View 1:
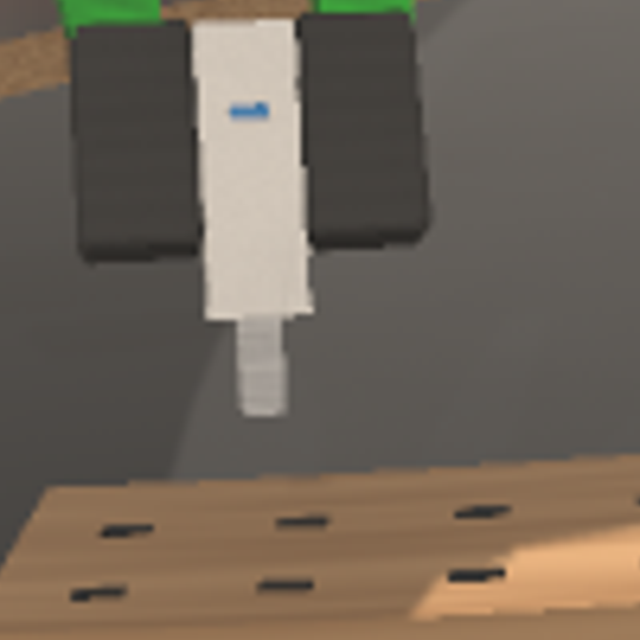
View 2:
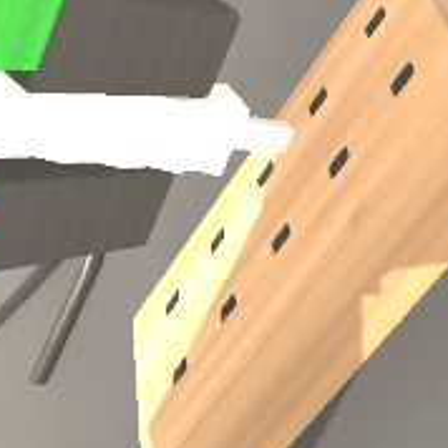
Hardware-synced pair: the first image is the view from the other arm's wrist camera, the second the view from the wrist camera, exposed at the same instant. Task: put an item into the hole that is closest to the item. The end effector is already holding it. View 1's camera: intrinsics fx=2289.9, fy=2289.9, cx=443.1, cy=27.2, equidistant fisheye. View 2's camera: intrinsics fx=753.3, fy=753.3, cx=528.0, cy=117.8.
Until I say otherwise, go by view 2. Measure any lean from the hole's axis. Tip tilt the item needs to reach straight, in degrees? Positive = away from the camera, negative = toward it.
-9°
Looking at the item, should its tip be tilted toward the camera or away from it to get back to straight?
toward
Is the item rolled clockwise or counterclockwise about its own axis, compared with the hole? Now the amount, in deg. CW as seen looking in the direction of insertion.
Can't tell exactly from this view: probably between 8 degrees counterclockwise and 47 degrees counterclockwise. I'd look again from closer, or from another side.
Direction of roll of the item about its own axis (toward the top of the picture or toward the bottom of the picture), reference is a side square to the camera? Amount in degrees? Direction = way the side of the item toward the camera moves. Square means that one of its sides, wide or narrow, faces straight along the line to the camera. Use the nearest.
Can't tell exactly from this view: somewhere between 6 degrees down and 44 degrees down. A closer look or another angle would help.
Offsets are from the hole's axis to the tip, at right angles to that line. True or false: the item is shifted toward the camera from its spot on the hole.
True
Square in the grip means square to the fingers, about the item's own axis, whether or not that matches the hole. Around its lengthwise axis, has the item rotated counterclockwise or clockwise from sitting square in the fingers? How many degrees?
Can't tell exactly from this view: probably between 22 degrees clockwise and 17 degrees counterclockwise. I'd look again from closer, or from another side.
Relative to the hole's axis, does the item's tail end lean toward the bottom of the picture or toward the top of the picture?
down
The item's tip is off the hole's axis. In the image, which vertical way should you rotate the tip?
Down
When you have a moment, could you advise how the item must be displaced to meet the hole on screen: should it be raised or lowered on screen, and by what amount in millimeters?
Lowered, 1.1 mm
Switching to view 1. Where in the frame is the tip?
(264, 414)
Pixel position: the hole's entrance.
(303, 522)
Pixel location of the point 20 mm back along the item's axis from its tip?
(249, 173)
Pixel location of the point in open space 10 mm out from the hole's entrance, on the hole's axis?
(290, 409)
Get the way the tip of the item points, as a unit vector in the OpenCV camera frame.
[0.06, 1.00, -0.02]
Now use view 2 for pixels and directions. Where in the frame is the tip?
(287, 138)
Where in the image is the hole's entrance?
(338, 162)
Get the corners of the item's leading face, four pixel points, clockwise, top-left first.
(289, 125), (295, 130), (285, 152), (279, 146)
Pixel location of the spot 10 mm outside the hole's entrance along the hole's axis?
(269, 143)
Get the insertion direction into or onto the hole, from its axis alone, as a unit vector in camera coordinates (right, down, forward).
[0.68, 0.28, 0.68]
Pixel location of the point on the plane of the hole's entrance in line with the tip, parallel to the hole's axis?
(351, 157)
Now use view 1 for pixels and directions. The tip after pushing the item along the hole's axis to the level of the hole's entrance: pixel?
(276, 516)
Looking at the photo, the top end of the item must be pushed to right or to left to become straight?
left
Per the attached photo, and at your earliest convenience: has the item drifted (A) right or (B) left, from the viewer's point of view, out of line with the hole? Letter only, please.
B
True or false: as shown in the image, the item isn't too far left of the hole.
False
